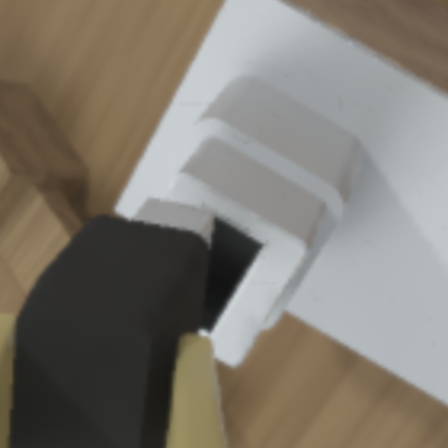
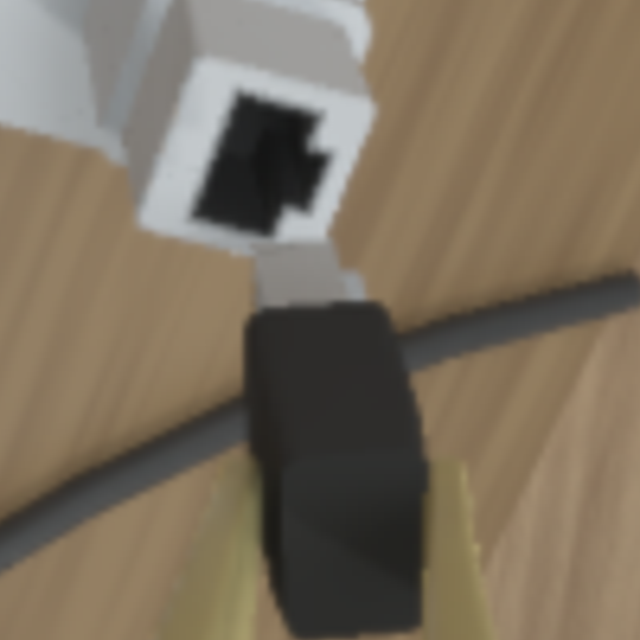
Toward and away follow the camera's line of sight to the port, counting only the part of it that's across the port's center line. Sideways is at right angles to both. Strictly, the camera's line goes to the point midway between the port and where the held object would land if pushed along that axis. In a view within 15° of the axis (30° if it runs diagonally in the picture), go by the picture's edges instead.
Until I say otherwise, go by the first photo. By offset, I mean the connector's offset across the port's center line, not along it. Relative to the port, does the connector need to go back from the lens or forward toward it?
Back from the lens, 5 mm.
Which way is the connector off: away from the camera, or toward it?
toward
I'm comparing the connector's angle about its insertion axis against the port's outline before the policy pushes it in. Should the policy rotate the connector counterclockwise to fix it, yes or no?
No.
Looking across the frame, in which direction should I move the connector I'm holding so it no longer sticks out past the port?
To the right.
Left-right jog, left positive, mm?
-4 mm
